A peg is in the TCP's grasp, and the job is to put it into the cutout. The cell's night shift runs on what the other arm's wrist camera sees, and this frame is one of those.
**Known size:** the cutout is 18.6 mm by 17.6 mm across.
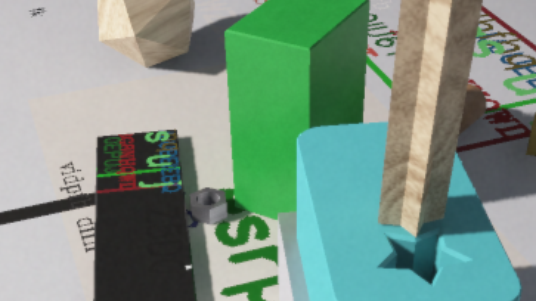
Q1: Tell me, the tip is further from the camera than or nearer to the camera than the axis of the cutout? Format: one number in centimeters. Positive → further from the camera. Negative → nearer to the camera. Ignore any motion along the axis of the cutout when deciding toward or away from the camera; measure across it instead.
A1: +1.4
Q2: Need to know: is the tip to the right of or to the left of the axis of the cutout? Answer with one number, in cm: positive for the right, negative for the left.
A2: -0.4
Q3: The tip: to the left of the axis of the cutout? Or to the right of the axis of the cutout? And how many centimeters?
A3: Left, 0.4 cm
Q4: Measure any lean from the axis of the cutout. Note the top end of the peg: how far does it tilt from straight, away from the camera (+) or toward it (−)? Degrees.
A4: -5.0°
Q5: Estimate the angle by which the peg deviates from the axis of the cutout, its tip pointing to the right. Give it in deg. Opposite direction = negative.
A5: -1.3
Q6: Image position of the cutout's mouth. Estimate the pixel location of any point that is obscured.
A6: (421, 253)
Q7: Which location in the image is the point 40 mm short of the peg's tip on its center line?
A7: (429, 61)
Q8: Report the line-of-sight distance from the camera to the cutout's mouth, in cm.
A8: 19.5 cm
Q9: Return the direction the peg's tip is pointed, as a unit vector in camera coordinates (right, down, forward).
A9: [0.02, 0.67, 0.74]
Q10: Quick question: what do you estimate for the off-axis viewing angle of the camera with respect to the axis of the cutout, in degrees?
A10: 52.1 degrees
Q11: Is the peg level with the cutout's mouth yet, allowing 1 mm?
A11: Yes
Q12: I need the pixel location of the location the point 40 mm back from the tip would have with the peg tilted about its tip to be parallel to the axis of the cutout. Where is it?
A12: (425, 52)
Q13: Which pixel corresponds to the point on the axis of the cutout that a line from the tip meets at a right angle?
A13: (421, 250)
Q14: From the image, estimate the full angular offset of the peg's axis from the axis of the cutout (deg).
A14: 5.2 degrees
